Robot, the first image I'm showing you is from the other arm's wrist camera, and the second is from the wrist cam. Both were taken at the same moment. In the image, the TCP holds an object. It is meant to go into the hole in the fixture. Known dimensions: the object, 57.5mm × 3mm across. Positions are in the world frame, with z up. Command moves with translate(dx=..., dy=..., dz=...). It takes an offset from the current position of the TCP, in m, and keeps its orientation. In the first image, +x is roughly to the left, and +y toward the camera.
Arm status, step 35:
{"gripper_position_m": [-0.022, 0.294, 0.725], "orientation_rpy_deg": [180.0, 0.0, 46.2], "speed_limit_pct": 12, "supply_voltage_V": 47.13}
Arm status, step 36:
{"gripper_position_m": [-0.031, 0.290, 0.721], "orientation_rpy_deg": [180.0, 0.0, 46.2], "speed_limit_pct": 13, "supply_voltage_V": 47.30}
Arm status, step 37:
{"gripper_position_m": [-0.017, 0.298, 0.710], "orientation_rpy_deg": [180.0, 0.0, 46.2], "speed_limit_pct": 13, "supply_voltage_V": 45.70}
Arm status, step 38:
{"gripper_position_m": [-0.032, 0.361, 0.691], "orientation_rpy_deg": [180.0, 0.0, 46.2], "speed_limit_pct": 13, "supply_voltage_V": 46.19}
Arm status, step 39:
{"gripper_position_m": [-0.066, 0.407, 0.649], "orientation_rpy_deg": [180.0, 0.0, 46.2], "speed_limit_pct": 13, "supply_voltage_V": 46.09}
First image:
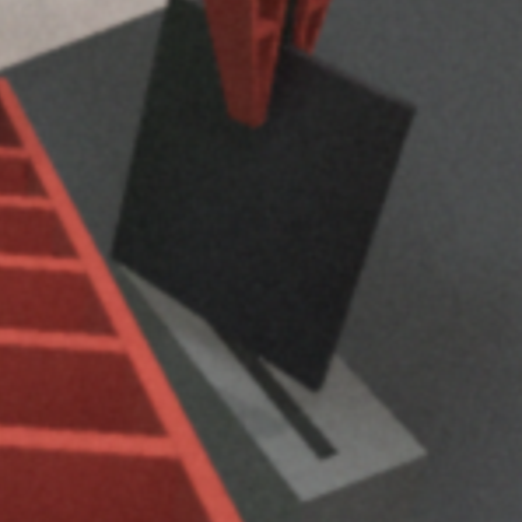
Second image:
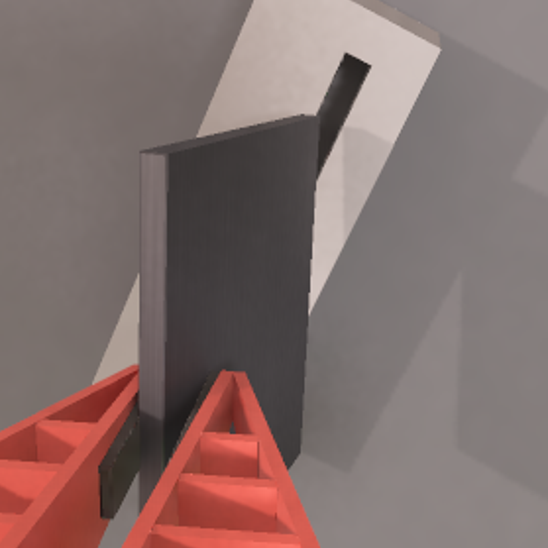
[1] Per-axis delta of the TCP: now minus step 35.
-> [-0.044, 0.113, -0.076]
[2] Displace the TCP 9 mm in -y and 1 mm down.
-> translate(dx=0.000, dy=-0.009, dz=-0.001)
